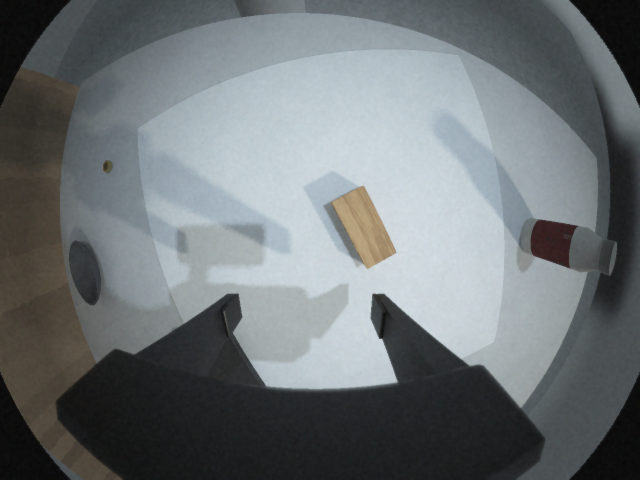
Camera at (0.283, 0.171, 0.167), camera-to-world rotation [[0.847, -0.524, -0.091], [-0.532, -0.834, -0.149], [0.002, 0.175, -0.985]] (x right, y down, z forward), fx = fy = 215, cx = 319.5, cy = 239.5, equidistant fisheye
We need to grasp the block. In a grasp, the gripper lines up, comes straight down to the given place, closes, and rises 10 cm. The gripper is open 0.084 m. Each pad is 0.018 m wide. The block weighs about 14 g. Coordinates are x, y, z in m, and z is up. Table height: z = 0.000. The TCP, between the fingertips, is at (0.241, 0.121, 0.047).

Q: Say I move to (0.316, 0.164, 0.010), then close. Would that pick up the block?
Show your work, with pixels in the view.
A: Open fingertips: (304, 186) and (414, 189)
Their height above the table: 0.010 m
Way in: clear.
The fingers overlap it by 0.006 m from their tips.
They only catch its edge, so the first finger pushes it aside.
Answer: No.

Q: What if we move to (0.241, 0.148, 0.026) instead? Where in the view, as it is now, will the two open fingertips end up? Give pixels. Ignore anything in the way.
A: (229, 263) and (346, 263)

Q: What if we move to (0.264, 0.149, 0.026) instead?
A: (252, 246) and (374, 244)

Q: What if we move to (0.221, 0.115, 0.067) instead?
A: (214, 339) and (352, 345)

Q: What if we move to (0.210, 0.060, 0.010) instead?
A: (270, 352) and (361, 351)

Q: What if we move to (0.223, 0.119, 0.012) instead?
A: (240, 298) and (343, 299)
